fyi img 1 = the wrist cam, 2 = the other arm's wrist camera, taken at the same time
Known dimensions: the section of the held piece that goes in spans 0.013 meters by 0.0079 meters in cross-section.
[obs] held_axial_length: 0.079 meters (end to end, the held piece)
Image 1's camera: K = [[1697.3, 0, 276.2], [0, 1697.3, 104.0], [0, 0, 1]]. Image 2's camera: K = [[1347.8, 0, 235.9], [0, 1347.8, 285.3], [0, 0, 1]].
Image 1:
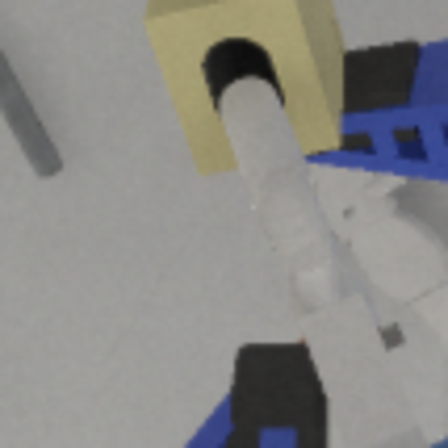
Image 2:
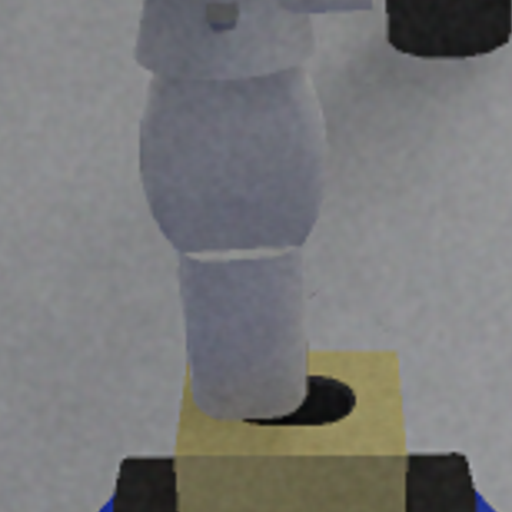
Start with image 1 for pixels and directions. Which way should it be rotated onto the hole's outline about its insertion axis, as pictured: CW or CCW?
CW
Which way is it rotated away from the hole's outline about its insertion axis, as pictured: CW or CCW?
CCW
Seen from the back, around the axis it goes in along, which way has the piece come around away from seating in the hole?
Counterclockwise
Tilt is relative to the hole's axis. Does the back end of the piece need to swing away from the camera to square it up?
Yes
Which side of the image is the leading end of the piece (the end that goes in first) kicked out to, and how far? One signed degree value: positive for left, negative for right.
14°
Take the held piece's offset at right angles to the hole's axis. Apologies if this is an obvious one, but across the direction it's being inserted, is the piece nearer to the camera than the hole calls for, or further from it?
further
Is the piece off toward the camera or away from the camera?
away from the camera
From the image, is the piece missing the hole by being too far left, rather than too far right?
No
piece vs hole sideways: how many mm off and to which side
2.0 mm, right
